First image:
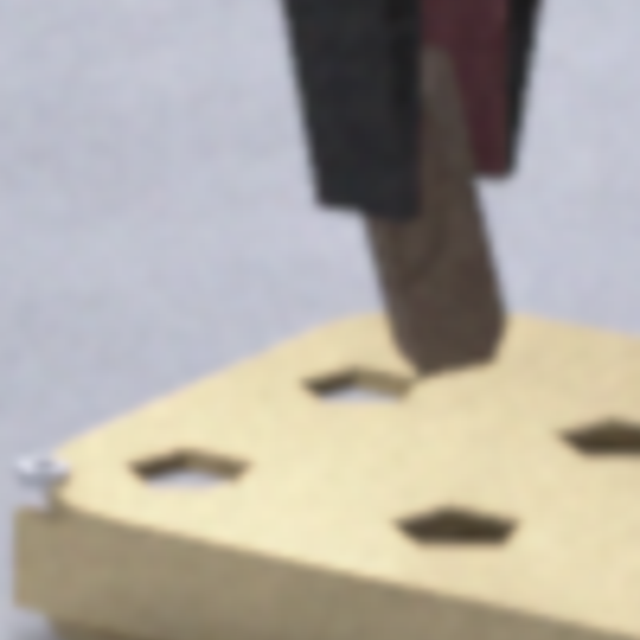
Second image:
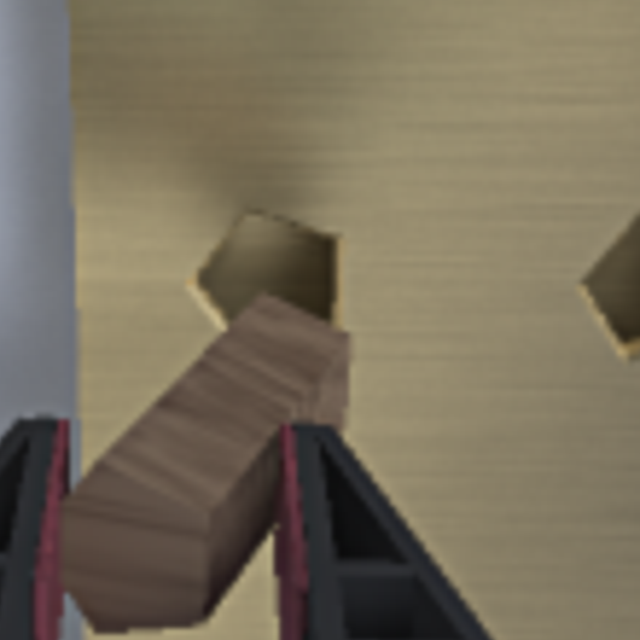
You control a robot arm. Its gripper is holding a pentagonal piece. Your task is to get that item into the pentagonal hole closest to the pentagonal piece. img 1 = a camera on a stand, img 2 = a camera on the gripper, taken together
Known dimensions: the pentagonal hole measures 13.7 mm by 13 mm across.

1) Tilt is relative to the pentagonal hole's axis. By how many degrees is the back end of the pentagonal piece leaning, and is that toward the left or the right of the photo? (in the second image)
19.4°, toward the left.
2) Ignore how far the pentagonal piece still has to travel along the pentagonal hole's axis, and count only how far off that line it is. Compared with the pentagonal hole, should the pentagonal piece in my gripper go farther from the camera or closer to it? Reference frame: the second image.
It should go farther from the camera.
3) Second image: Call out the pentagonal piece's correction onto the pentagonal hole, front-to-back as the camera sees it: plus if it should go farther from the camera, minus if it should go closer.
+0.9 mm
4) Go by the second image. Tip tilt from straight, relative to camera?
5.0° away from the camera.
